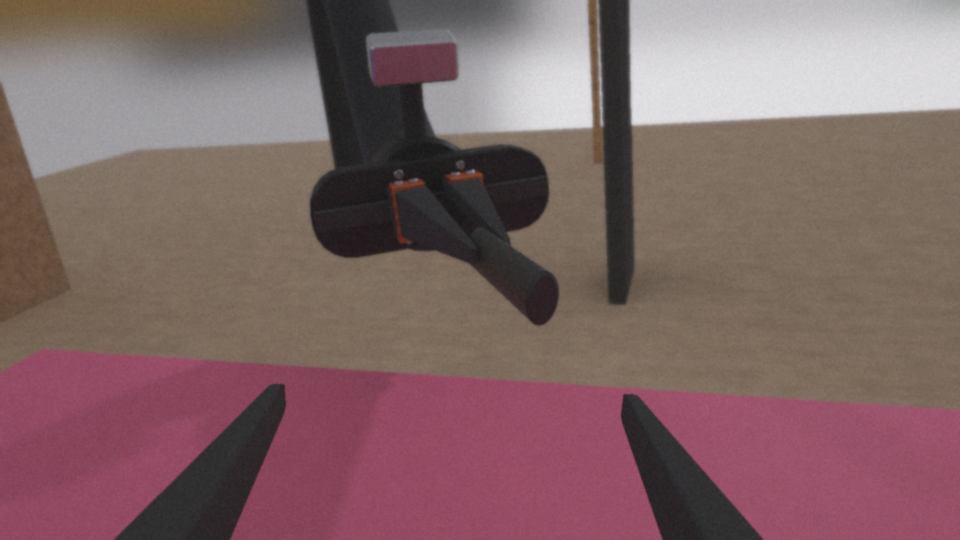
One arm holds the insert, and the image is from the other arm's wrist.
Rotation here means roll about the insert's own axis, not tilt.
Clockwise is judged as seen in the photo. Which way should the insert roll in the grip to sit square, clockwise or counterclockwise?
Counterclockwise

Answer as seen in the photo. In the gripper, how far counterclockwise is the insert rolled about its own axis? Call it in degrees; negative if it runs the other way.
-14

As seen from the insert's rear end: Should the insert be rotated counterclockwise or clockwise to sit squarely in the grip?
Clockwise
